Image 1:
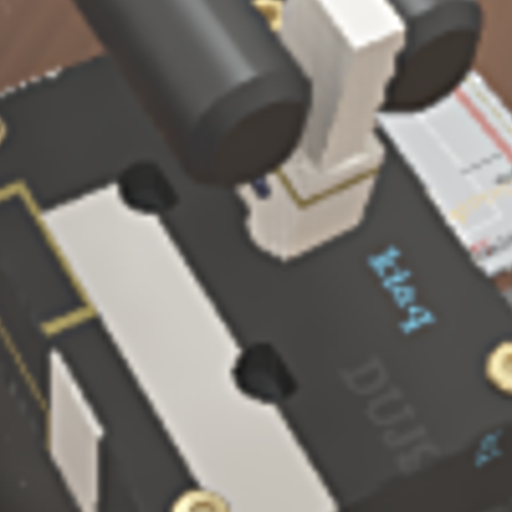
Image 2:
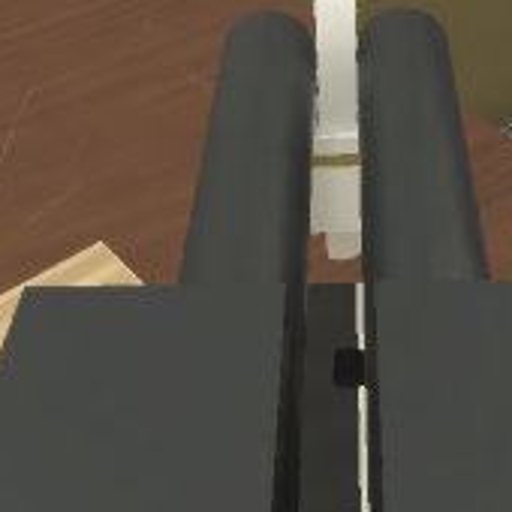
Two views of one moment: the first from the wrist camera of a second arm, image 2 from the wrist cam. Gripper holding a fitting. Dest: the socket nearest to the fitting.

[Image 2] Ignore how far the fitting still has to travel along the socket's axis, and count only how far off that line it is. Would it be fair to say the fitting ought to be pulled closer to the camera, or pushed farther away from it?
pushed
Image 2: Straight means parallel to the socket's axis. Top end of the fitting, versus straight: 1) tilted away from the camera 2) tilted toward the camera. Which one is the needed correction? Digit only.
2
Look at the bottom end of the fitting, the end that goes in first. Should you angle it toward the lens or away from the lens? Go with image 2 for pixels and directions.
away
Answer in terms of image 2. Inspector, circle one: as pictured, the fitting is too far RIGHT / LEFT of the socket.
Left
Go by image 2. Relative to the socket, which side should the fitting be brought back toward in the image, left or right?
Right
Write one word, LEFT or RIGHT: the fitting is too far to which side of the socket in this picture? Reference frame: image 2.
LEFT
